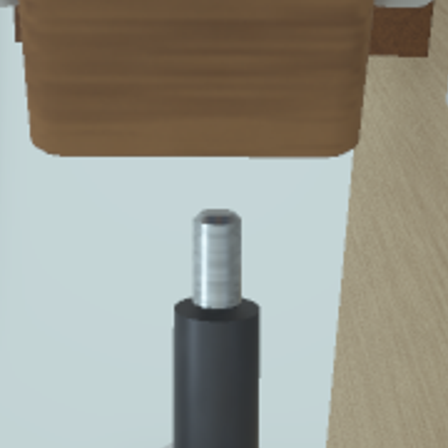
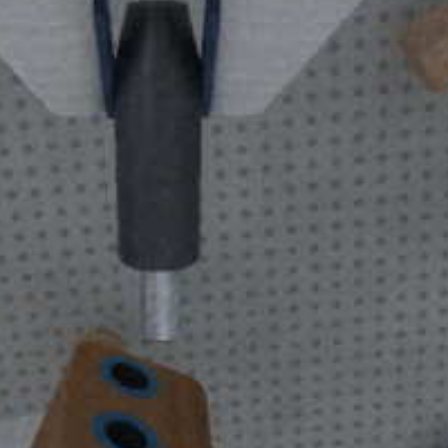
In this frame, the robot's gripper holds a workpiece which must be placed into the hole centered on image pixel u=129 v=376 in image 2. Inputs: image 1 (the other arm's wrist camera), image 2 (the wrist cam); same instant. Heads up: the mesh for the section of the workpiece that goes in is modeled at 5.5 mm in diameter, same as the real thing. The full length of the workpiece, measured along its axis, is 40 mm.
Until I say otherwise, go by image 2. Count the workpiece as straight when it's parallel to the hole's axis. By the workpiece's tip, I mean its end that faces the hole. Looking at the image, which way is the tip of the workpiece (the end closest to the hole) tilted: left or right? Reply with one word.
right

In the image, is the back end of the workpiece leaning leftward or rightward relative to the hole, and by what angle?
Leftward, 23°

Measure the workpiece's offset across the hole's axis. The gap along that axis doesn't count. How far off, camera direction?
7.3 mm too close to the camera.

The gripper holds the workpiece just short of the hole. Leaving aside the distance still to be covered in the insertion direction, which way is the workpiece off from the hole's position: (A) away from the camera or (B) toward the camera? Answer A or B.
B
